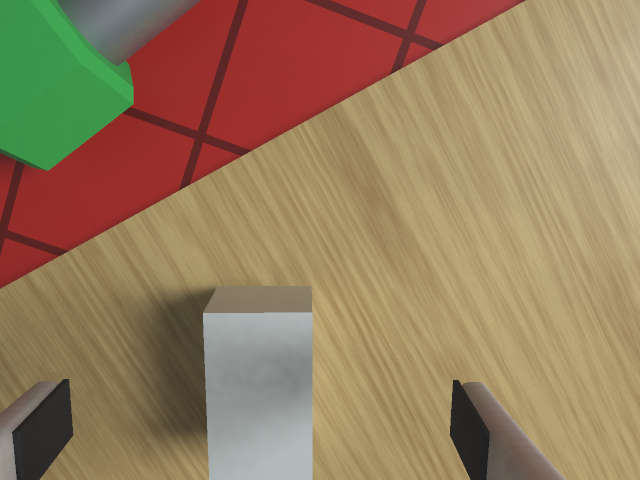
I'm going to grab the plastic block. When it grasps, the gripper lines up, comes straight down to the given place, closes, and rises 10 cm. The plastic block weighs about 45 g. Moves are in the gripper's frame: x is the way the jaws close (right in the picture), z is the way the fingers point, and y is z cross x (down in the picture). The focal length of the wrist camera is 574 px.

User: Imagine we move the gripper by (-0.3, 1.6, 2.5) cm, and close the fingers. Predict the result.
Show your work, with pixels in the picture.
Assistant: Open fingertips: (101, 415) and (417, 415)
Their height above the table: 3.8 cm
Way in: clear.
Between the pads: nothing. They close 0.9 cm short of it.
Answer: The fingers miss it, and close on air.
